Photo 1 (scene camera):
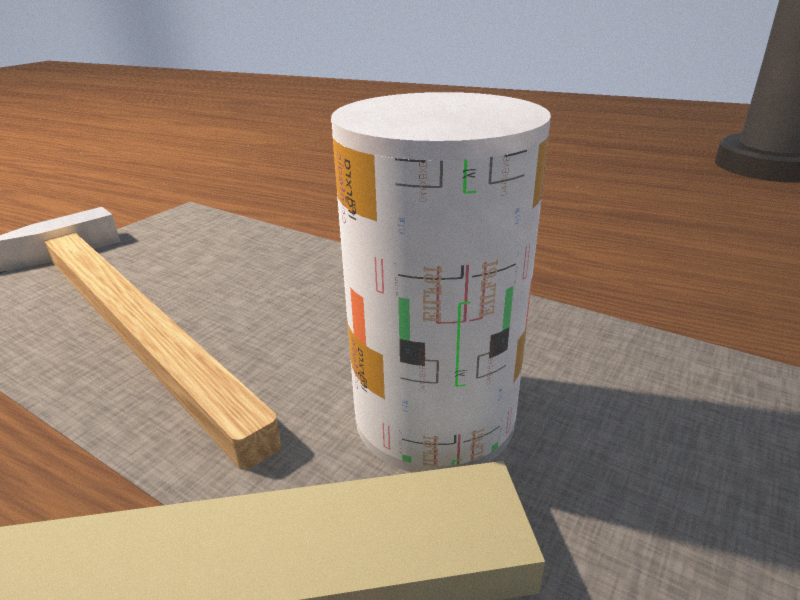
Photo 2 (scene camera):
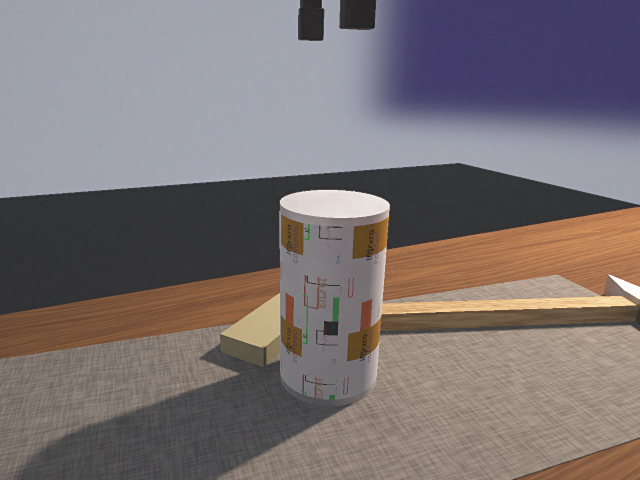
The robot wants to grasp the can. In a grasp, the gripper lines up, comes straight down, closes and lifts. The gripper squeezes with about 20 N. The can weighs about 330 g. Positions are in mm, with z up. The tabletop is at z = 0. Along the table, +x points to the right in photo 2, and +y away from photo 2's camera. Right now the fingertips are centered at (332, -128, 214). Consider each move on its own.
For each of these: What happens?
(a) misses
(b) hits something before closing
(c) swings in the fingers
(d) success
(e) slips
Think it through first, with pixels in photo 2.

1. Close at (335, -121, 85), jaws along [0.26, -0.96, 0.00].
Open fingertips: (312, 241) and (345, 284)
Their height above the table: 85 mm
Way in: clear.
The fingers overlap it by 37 mm from their tips.
Width at the pads: 65 mm
Once gripped, the pads press on it head-on.
Weight: about 330 g
Center of mass: (331, 294), 3 mm horizontally from the middle of where it's gripped
The pads can hold that.
Answer: d

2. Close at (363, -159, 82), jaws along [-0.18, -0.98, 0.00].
Open fingertips: (374, 324) and (382, 267)
Their height above the table: 82 mm
Way in: a finger hits the can at (387, 202).
Answer: b

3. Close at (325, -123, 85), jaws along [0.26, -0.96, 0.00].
Open fingertips: (298, 242) and (328, 285)
Their height above the table: 85 mm
Way in: clear.
The fingers overlap it by 37 mm from their tips.
Width at the pads: 63 mm
Once gripped, the pads press on it about 15° from head-on.
Weight: about 330 g
Center of mass: (331, 294), 13 mm horizontally from the middle of where it's gripped
The pads can hold that.
Answer: d

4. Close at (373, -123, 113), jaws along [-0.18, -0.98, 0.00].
Open fingertips: (389, 238) and (393, 203)
Their height above the table: 113 mm
Way in: clear.
The fingers overlap it by 9 mm from their tips.
They meet a corner or a slope.
That's too steep for friction to hold.
Answer: e

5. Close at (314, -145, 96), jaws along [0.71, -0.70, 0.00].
Open fingertips: (251, 240) and (340, 275)
Their height above the table: 96 mm
Way in: clear.
The fingers overlap it by 26 mm from their tips.
They meet a corner or a slope.
That's too steep for friction to hold.
Answer: e
